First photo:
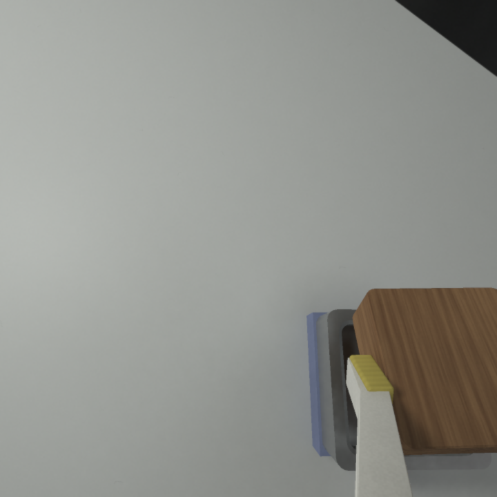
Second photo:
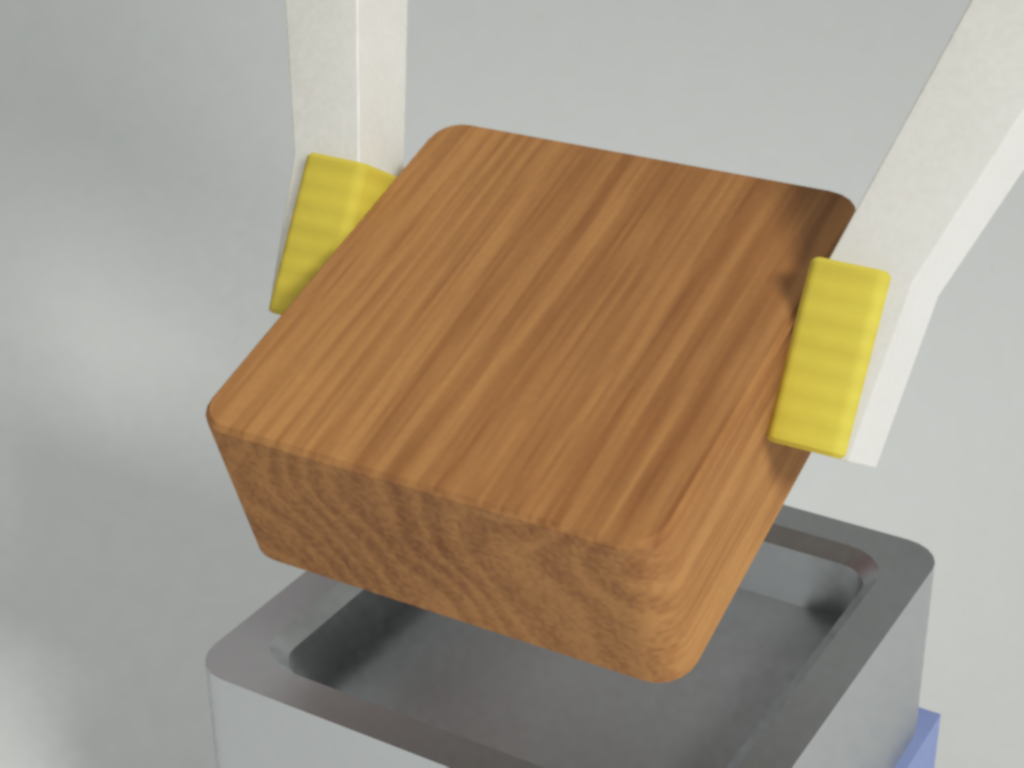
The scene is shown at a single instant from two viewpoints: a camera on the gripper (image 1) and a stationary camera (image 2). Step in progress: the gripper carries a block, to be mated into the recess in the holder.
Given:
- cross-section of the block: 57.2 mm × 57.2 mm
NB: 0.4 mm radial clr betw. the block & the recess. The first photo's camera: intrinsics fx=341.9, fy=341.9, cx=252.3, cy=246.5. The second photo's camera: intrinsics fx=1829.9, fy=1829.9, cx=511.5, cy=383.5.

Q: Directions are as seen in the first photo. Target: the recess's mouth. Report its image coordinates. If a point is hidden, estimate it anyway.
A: (405, 384)

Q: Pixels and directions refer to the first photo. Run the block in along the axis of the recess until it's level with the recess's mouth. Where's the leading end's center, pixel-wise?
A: (402, 370)

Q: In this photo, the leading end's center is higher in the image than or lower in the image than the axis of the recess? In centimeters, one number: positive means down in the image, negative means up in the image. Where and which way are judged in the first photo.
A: -0.63

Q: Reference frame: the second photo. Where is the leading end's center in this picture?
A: (565, 444)

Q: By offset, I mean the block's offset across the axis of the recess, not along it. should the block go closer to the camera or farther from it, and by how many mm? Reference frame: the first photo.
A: farther from the camera, 1.8 mm

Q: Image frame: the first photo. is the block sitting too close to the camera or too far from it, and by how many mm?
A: too close to the camera, 1.8 mm

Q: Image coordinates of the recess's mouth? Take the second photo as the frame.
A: (583, 605)

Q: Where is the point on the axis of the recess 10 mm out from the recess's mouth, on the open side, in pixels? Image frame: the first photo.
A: (415, 386)

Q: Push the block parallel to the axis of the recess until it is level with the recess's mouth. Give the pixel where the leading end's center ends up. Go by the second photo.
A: (564, 632)

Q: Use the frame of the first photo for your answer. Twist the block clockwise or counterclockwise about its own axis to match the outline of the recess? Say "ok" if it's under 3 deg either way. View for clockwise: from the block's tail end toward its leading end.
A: ok

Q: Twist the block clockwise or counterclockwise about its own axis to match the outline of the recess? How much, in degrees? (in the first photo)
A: Clockwise, 1 deg

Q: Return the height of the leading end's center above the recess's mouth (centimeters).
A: 2.75 cm

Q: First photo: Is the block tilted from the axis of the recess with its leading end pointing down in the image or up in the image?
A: Down

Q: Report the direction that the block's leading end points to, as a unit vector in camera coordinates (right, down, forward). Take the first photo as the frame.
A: [-0.02, 0.58, 0.81]

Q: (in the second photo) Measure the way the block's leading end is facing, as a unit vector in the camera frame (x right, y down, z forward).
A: [0.17, 0.71, 0.68]

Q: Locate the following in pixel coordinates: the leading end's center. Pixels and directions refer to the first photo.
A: (431, 374)

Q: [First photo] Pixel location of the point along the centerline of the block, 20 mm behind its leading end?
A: (455, 358)

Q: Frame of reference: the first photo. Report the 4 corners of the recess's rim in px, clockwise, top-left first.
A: (342, 324), (453, 324), (474, 451), (351, 452)

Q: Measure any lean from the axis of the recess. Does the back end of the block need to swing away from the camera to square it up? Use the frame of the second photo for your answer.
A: Yes

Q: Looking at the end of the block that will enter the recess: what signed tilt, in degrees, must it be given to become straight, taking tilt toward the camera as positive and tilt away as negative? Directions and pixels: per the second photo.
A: 17°
